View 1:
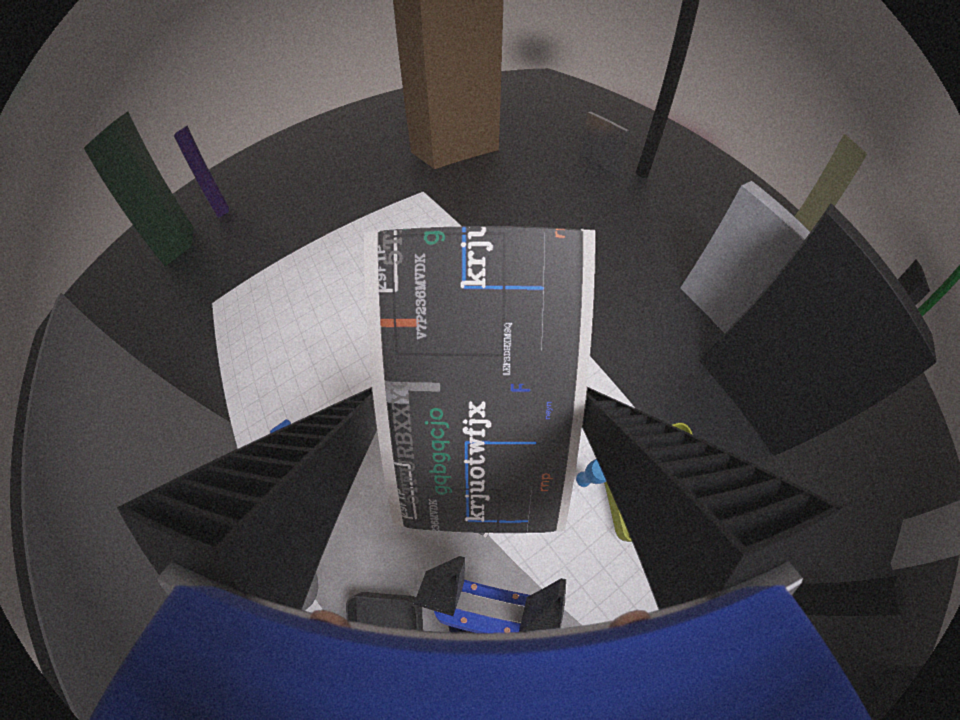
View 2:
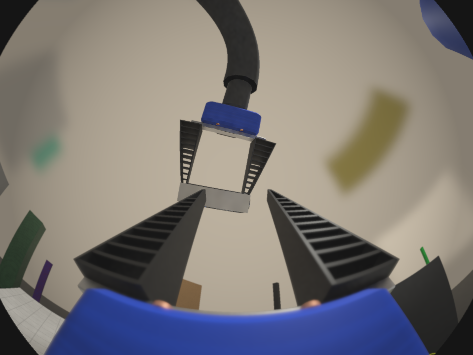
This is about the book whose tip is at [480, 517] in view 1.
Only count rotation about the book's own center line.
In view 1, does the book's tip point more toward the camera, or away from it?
Away
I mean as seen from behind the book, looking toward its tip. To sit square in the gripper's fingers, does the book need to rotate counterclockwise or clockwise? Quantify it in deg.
Counterclockwise, 2 degrees
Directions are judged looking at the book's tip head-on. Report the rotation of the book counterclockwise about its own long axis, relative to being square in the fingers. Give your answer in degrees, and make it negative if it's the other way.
2
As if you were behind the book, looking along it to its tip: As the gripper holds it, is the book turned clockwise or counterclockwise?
Clockwise
